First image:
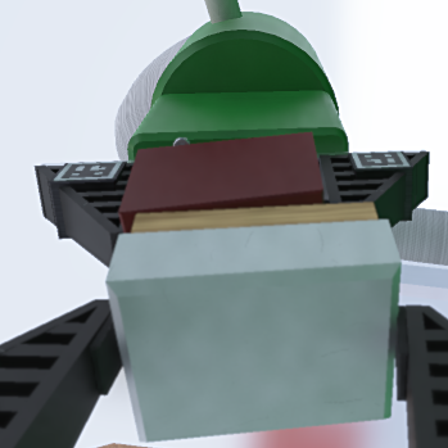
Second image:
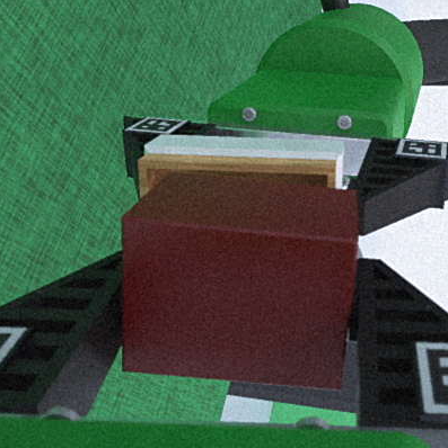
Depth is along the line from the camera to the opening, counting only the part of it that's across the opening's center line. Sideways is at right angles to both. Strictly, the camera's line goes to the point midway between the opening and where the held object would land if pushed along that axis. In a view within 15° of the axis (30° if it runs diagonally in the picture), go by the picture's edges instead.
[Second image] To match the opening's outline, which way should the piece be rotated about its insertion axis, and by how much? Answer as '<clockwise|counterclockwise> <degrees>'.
counterclockwise 4.0
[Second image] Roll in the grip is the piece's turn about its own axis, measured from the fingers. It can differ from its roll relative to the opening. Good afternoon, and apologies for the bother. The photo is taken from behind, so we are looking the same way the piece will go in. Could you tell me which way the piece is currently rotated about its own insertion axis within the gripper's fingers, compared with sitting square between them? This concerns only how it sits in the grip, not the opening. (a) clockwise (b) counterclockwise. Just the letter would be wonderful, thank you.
a
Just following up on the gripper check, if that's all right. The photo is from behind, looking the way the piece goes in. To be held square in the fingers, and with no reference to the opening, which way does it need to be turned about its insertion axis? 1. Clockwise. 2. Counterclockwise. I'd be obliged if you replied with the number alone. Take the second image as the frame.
2
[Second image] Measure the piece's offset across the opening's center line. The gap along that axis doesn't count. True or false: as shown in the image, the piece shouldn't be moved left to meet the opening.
False
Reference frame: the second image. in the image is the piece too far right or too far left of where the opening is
too far right
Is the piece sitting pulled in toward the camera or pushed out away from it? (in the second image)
Pulled in toward the camera, 2.6 mm.
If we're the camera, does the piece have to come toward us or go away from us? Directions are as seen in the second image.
away from us
